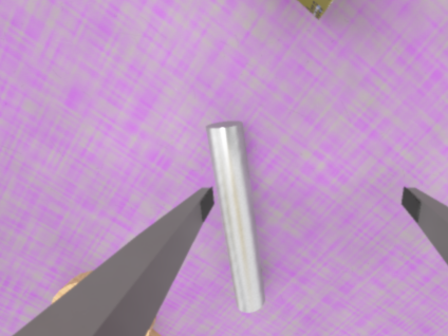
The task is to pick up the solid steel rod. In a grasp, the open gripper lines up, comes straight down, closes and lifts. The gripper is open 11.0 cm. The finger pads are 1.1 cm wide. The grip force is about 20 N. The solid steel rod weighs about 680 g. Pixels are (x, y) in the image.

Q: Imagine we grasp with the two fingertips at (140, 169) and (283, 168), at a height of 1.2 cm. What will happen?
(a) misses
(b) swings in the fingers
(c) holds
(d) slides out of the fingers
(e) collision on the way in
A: b
